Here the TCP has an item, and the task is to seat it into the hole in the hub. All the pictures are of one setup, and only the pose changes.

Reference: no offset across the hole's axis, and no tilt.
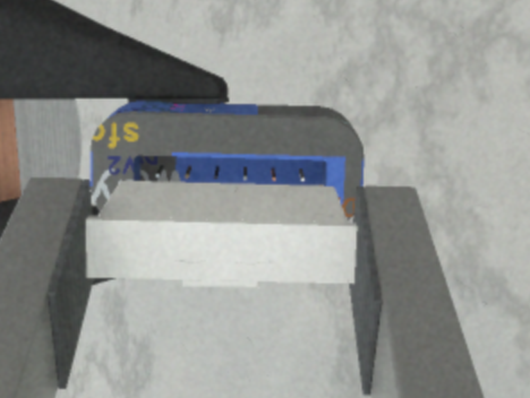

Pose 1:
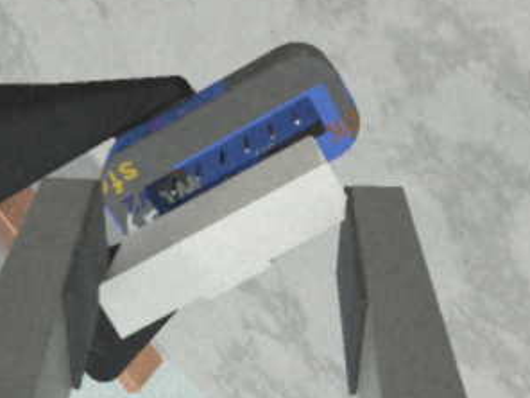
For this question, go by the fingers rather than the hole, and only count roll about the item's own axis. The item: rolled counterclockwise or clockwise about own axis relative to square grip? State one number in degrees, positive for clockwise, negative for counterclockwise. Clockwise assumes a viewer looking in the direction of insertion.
-31

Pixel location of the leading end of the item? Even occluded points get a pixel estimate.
x=228, y=206

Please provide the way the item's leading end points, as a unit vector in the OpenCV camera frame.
[-0.02, -0.19, 0.98]

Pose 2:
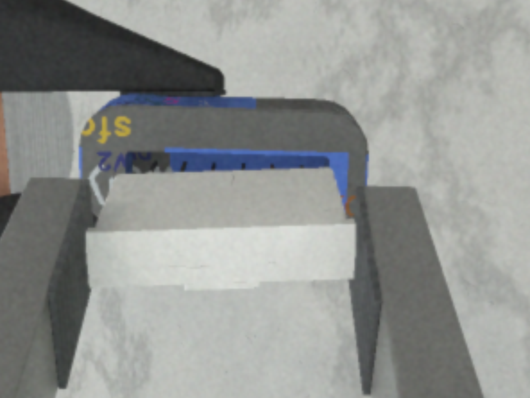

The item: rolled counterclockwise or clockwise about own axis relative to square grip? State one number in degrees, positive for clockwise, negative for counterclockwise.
-3

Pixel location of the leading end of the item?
x=225, y=192

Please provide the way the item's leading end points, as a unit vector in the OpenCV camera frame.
[-0.03, -0.30, 0.95]
